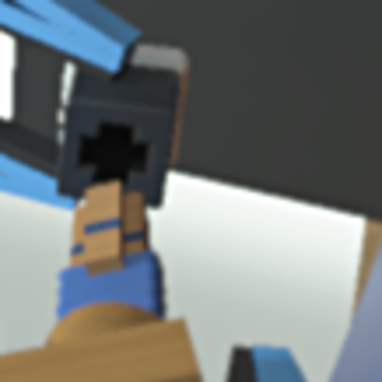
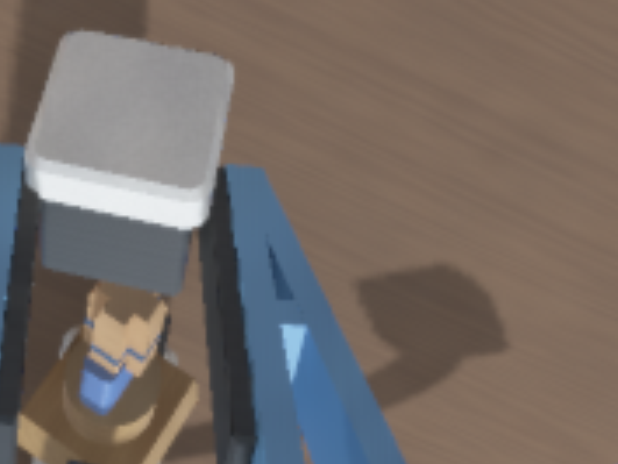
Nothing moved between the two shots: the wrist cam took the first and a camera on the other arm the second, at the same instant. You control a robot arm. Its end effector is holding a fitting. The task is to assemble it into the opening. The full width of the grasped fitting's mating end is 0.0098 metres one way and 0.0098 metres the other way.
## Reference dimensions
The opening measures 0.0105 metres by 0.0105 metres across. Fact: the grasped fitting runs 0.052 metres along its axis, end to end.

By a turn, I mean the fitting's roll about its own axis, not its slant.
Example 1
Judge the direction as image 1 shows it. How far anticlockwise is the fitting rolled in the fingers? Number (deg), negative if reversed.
21
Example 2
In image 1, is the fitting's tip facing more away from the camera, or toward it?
away
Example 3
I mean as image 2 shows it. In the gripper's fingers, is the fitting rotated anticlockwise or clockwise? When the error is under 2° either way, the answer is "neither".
clockwise
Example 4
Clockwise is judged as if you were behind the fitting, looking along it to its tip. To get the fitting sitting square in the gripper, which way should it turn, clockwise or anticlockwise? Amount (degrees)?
21° clockwise
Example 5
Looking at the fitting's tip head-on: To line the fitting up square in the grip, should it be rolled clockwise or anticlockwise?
anticlockwise
